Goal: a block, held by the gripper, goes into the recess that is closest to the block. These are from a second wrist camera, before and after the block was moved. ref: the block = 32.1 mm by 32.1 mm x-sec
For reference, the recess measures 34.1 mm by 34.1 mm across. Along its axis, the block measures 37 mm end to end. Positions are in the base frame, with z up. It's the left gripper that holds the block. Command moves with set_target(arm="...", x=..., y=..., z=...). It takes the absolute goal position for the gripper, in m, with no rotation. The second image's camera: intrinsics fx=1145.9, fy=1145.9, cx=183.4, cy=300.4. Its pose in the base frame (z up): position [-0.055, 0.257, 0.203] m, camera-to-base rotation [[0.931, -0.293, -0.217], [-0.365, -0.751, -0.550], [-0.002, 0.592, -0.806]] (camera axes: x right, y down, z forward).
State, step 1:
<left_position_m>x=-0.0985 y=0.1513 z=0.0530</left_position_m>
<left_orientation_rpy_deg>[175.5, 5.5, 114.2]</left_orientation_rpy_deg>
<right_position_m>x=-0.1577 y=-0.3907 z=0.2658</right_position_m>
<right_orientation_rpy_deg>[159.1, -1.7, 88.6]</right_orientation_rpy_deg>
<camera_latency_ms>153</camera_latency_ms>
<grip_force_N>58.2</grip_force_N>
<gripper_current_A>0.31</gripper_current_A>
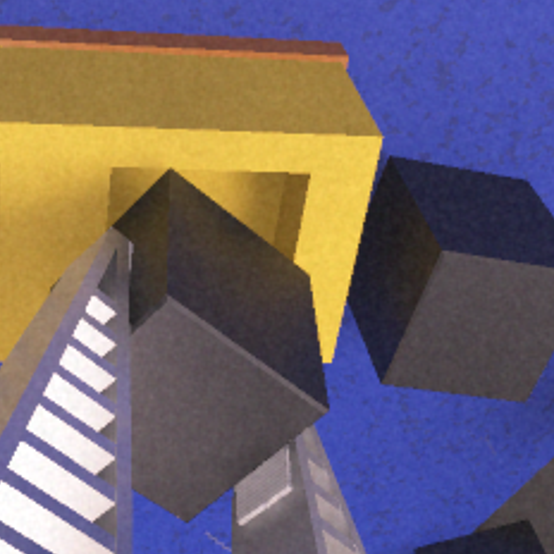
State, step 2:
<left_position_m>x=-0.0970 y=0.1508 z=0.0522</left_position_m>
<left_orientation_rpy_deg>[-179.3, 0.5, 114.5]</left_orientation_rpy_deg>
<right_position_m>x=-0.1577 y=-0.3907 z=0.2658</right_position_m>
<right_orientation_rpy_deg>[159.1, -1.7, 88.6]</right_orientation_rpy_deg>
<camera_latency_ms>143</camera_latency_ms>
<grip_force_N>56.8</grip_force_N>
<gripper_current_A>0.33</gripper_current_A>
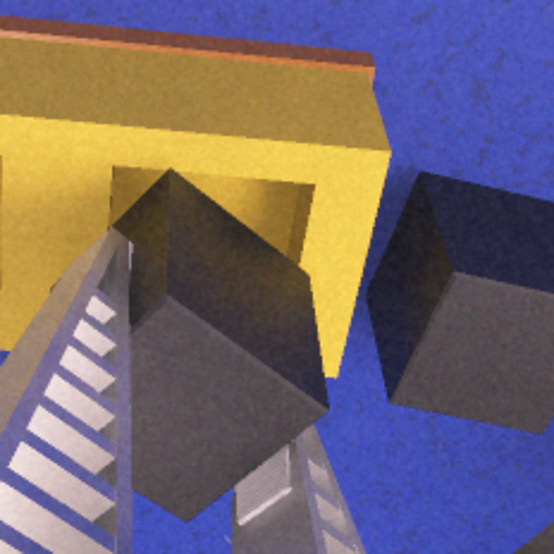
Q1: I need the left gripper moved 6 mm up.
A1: set_target(arm="left", x=-0.0970, y=0.1508, z=0.0582)
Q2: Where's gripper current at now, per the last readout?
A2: 0.33 A
